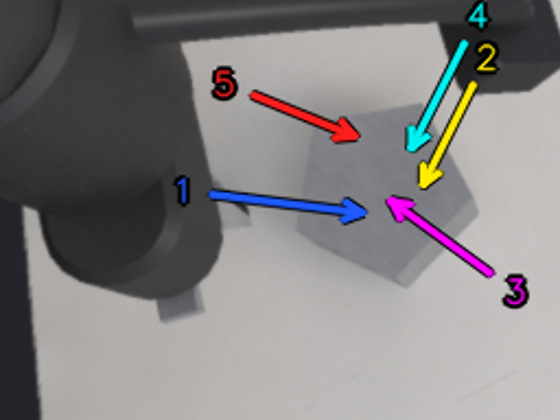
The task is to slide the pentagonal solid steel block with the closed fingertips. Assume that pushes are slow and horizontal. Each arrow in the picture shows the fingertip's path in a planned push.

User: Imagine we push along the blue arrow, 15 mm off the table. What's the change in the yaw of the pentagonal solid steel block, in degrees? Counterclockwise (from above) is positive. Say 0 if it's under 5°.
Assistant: 23
